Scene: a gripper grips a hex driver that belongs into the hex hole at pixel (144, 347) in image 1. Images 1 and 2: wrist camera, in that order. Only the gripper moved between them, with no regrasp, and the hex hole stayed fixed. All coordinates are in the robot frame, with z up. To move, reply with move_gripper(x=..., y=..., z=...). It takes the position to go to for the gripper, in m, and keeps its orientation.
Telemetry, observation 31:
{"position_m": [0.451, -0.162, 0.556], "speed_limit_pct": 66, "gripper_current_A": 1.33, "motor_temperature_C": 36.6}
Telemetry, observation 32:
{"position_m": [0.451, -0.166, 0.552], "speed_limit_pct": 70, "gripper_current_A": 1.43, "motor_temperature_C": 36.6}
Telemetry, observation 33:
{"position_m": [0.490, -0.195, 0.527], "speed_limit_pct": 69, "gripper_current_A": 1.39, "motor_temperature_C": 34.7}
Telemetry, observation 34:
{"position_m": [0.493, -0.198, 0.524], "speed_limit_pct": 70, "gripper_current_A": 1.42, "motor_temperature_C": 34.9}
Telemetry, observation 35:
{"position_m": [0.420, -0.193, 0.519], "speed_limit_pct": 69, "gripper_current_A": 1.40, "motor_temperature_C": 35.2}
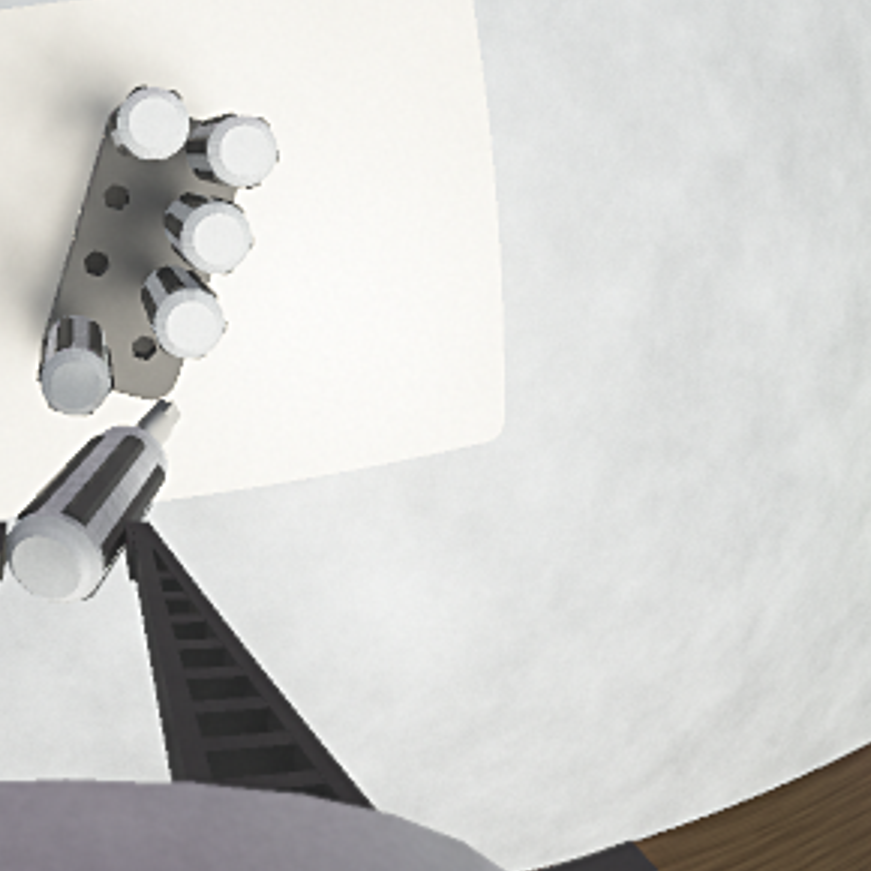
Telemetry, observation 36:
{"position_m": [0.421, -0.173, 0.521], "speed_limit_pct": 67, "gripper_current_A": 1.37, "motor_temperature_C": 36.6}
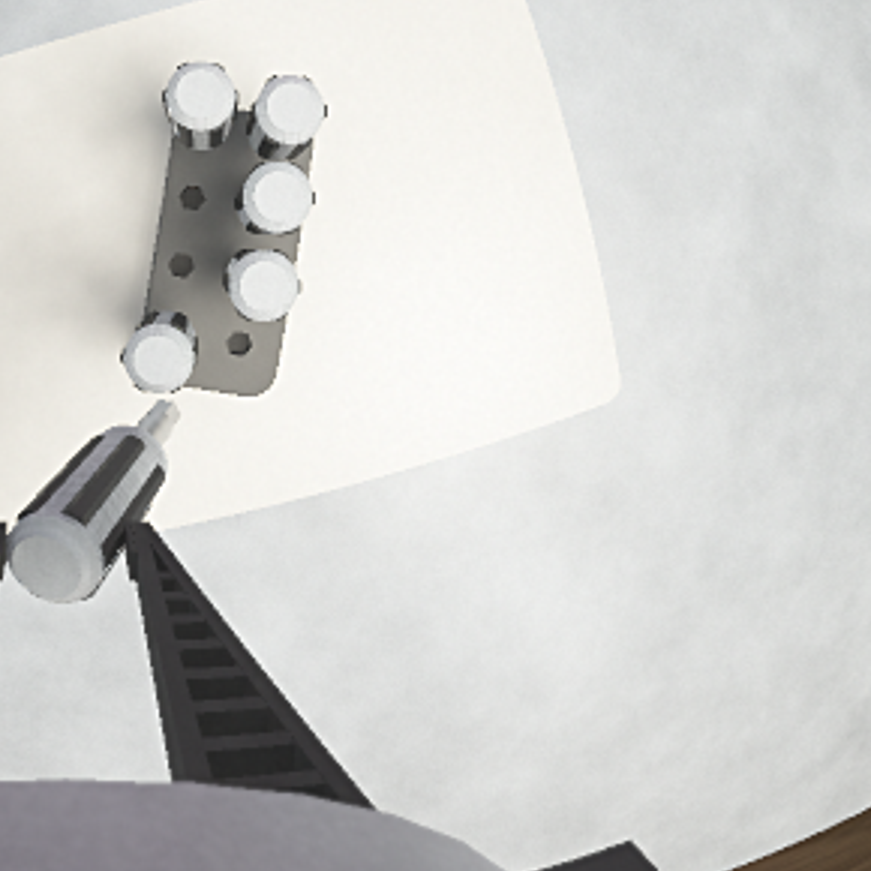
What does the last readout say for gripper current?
1.37 A

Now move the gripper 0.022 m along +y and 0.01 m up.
move_gripper(x=0.421, y=-0.151, z=0.531)
